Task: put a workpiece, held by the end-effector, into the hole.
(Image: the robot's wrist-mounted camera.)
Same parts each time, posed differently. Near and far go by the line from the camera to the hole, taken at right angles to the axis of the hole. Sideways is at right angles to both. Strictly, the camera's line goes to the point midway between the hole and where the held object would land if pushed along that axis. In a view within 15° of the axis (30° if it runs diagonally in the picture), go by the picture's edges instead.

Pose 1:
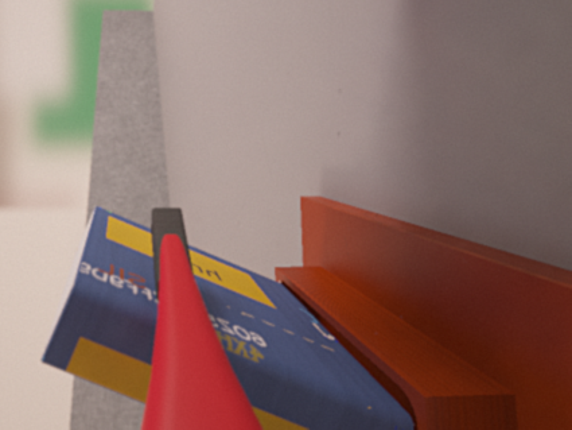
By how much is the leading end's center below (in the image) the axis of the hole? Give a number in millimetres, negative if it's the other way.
1
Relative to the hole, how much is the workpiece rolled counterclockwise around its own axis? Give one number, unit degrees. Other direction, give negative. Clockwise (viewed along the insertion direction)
-3
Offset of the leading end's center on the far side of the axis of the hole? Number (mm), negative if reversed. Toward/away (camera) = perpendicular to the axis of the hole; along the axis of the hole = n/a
-3
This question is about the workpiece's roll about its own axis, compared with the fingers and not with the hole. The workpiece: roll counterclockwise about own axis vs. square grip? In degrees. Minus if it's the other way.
31

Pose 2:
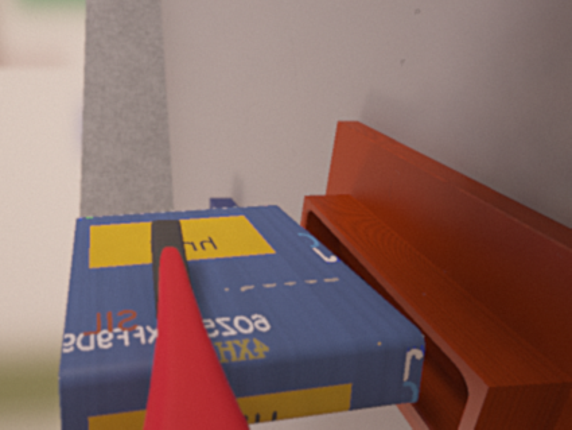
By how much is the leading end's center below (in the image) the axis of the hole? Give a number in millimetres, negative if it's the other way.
-6
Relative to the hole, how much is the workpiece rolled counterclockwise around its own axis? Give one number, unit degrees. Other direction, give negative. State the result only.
7
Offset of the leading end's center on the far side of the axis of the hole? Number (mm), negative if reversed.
-6
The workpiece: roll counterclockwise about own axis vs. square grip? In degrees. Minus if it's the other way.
17

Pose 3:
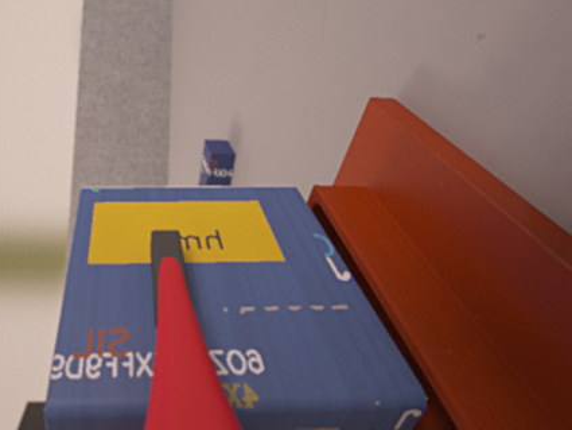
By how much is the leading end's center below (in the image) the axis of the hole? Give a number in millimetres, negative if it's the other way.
-10
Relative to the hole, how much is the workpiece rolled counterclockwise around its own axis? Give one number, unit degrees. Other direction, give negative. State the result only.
3
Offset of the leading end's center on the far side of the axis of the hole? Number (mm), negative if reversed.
6
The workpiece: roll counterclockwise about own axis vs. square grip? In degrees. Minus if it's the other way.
0

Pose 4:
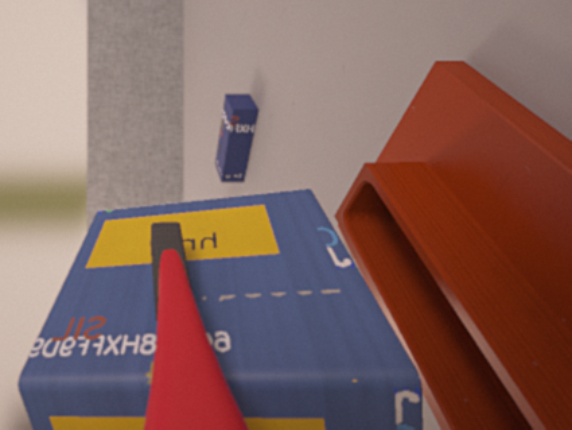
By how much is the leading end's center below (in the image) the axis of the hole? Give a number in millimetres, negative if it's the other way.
-10
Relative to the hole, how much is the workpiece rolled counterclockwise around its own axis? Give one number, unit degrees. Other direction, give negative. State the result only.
23
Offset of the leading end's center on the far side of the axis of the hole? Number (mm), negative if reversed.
3
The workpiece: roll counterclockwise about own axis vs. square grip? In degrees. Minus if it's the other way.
11

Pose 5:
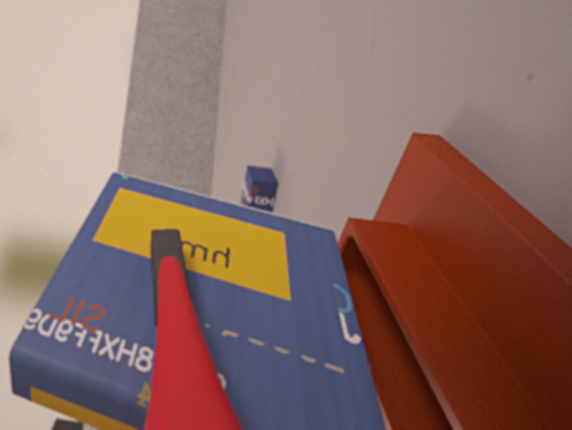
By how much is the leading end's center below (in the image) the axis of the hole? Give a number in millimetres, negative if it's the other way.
-3
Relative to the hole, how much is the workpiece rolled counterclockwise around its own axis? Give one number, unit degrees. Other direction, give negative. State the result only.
0
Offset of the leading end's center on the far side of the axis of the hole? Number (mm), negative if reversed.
-2
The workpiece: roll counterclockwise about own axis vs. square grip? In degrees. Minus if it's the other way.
1
